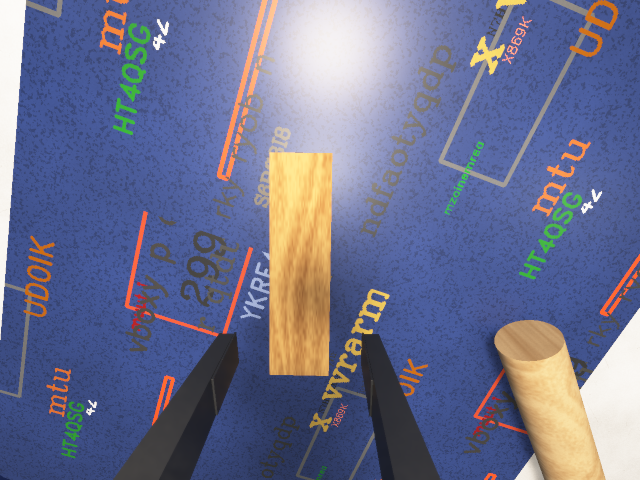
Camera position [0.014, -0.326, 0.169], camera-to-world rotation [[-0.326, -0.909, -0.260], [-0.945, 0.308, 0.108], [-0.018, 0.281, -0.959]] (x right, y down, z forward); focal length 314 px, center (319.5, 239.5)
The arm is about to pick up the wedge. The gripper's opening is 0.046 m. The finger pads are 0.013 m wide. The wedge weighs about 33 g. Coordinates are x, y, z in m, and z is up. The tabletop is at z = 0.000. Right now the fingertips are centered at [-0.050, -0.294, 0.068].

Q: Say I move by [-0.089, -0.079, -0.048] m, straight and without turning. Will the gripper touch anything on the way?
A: Yes.

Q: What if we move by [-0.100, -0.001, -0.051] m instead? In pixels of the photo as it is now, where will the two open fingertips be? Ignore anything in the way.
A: [326, 430] and [402, 431]

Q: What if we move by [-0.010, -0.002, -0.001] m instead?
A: [253, 366] and [374, 367]
